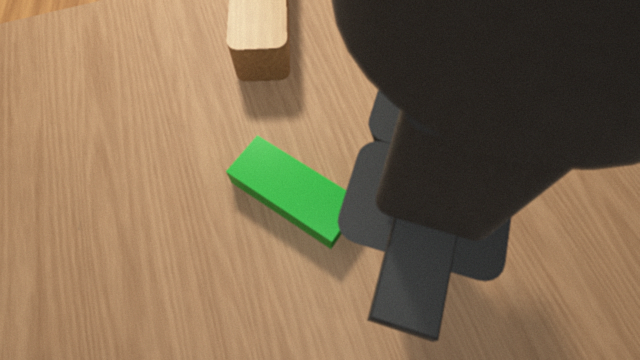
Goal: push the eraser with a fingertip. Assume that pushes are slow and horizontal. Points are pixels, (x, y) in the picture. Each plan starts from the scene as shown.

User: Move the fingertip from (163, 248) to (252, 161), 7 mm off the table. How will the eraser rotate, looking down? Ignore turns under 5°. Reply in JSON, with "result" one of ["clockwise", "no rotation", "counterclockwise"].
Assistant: {"result": "clockwise"}

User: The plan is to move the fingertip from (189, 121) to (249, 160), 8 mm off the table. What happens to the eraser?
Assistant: It slides along with almost no turn.

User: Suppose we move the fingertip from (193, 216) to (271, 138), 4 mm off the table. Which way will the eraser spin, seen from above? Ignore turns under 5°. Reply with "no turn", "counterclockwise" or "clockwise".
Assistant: clockwise

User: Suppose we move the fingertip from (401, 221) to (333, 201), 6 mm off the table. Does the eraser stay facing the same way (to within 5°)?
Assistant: Yes

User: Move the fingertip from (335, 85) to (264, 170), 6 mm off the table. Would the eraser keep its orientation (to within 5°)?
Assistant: No.

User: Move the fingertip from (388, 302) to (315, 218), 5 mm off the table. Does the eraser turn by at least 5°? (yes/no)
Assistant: no
